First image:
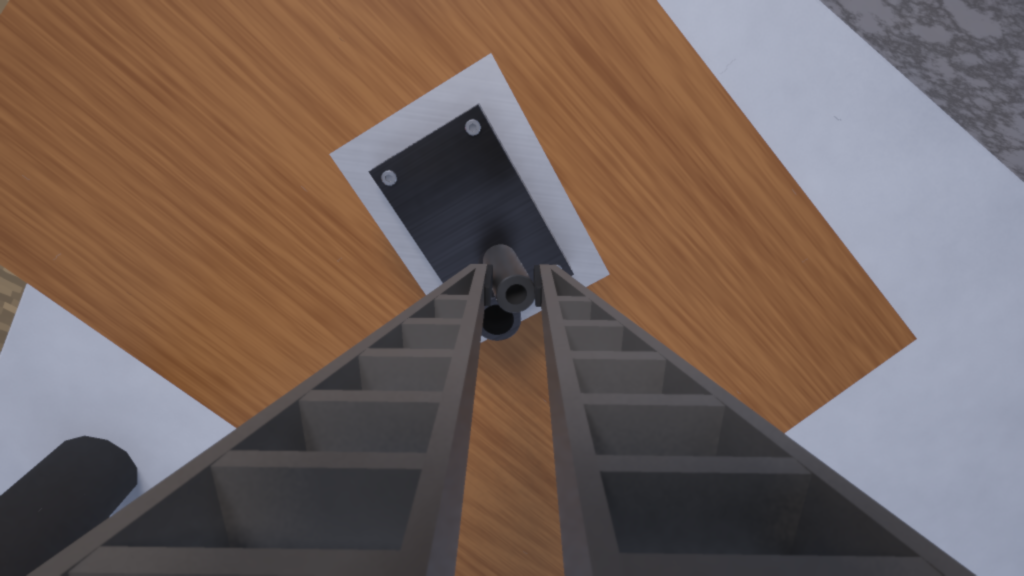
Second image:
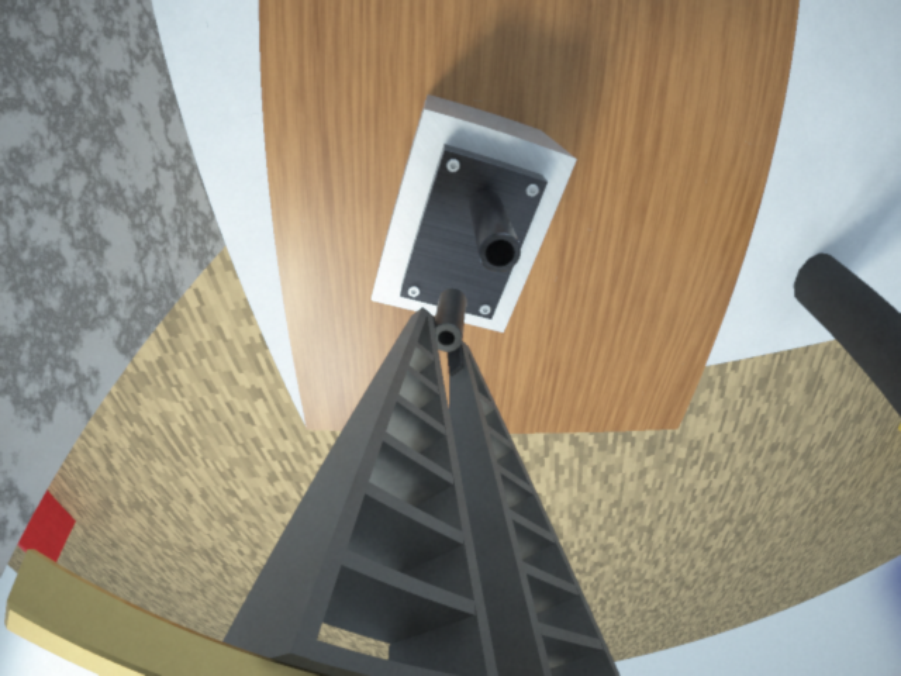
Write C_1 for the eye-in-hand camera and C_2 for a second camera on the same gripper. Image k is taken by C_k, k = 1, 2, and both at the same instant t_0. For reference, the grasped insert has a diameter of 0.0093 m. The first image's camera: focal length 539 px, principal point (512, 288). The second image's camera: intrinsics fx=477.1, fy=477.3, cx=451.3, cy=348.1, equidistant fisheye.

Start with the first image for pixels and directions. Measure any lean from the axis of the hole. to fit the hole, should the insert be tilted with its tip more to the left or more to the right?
right
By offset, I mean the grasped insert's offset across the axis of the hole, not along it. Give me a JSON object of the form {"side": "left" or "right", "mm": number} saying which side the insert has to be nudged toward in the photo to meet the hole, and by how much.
{"side": "left", "mm": 1.1}
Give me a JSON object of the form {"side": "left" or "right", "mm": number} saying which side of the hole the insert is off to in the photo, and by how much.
{"side": "right", "mm": 1.1}
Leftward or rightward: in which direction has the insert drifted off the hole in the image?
Rightward
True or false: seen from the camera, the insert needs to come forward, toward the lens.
False
